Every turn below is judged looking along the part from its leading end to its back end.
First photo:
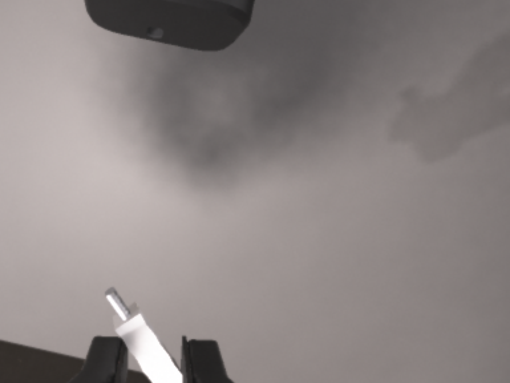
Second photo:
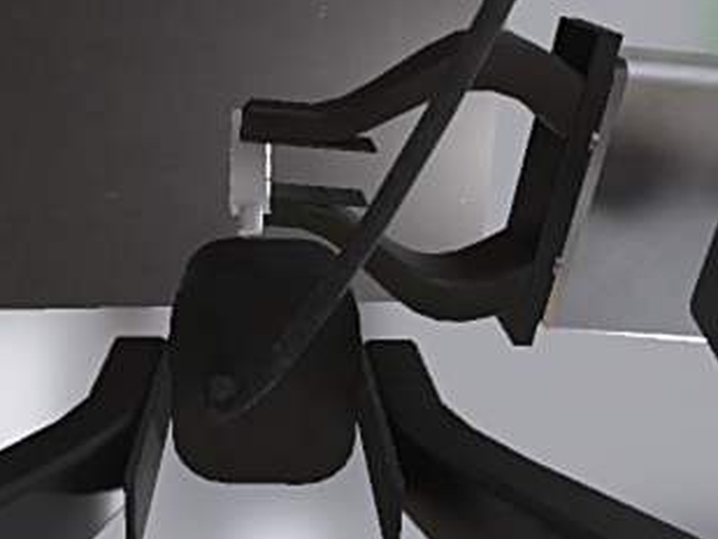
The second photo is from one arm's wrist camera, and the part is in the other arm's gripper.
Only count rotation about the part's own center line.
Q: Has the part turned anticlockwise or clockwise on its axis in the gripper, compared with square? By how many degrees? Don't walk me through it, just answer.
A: Anticlockwise, 11 degrees
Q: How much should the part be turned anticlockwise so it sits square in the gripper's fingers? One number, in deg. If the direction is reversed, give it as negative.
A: -11
